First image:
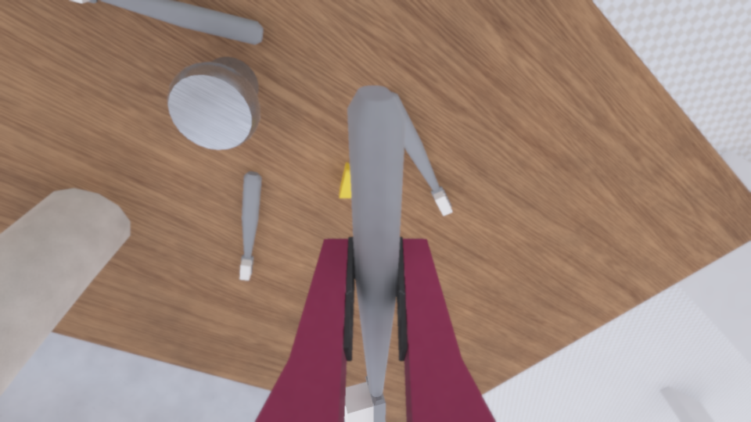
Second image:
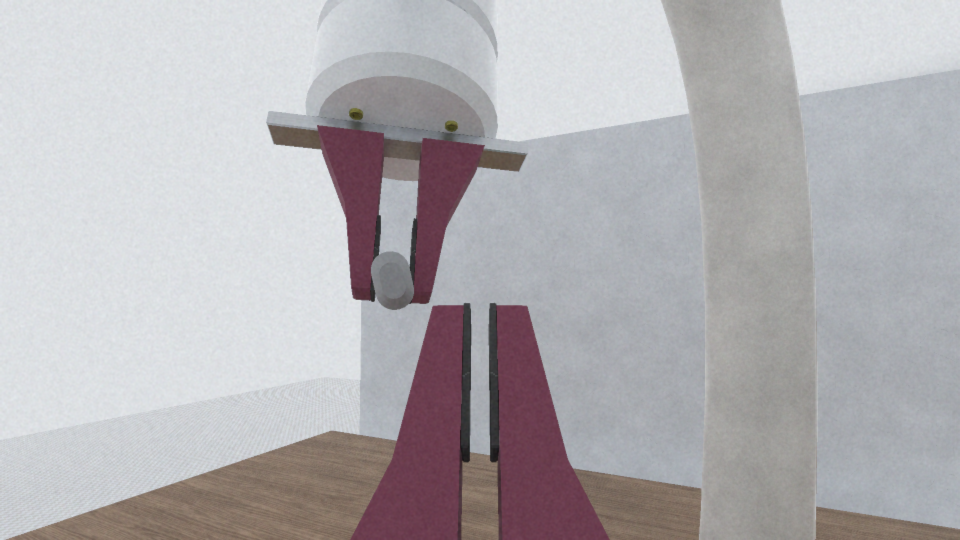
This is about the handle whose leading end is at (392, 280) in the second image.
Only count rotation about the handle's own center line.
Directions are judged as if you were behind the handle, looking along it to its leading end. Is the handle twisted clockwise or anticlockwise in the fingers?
Clockwise

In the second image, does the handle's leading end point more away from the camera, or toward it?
Toward
